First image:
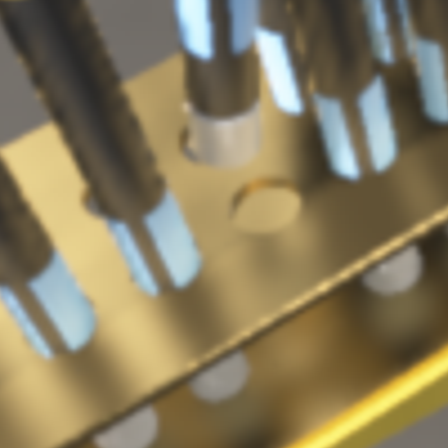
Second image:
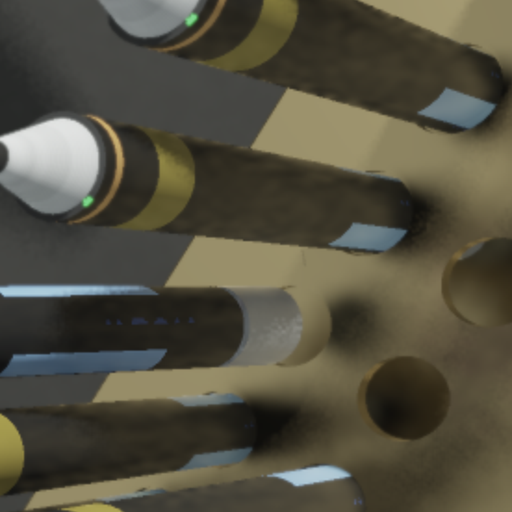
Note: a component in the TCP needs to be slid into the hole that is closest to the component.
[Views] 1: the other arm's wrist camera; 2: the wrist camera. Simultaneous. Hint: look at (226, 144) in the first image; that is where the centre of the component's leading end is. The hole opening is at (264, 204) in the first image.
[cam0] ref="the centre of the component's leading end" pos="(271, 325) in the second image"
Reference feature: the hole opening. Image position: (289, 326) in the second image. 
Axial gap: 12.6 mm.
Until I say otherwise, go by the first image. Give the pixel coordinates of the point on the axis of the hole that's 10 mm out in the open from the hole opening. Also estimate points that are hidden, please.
(249, 161)
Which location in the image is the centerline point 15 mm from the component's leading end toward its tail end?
(221, 76)
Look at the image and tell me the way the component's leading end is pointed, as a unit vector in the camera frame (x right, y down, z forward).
[-0.07, 0.53, 0.85]
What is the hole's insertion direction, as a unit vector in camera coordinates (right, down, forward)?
[0.13, 0.58, 0.80]
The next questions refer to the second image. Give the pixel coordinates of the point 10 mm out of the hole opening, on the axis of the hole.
(256, 326)
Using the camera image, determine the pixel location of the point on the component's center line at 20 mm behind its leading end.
(164, 328)
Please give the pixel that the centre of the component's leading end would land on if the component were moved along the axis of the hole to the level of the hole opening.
(312, 325)
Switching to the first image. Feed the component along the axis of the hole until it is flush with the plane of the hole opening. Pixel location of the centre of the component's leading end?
(247, 199)
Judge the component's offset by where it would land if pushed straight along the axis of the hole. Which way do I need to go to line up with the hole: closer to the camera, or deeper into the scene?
Closer to the camera.
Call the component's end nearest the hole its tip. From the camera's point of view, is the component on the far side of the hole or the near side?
The far side
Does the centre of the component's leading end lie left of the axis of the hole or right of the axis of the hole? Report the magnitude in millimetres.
2 mm left
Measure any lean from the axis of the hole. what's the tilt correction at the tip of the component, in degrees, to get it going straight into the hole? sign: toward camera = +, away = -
+8°
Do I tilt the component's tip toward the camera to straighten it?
Yes.
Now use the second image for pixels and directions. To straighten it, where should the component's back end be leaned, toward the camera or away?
It should be leaned toward the camera.
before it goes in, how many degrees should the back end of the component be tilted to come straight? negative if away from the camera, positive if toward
+12°
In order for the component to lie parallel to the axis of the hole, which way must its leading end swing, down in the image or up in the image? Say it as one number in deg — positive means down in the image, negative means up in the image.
1
